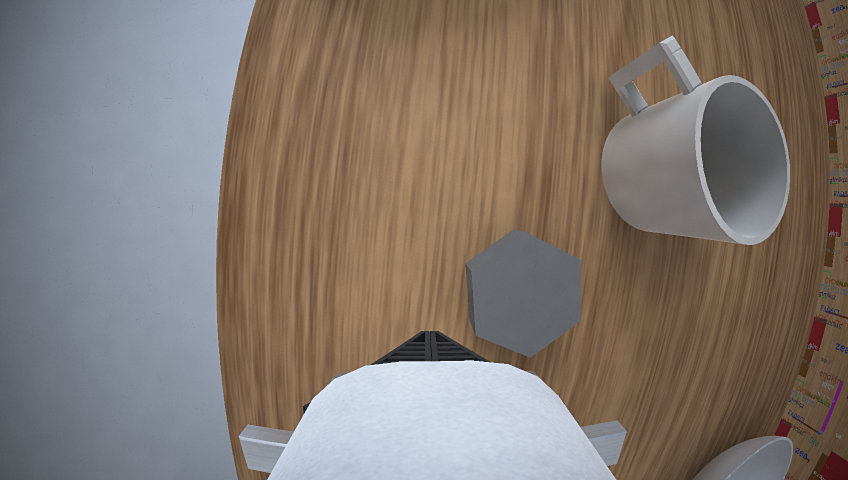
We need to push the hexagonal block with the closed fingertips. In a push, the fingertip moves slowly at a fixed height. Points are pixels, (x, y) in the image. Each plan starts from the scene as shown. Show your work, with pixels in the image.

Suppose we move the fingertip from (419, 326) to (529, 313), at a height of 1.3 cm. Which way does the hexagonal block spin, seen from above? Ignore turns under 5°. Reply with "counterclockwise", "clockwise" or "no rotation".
Center of mass: (522, 292)
Looking along the push, its line passes 1.4 cm right of the center of mass.
Pushing on the right turns it counterclockwise.
Answer: counterclockwise

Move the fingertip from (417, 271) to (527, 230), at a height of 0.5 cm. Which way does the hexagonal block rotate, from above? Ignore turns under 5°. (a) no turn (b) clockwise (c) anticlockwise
Center of mass: (522, 292)
Looking along the push, its line passes 3.1 cm left of the center of mass.
Pushing on the left turns it clockwise.
Answer: b
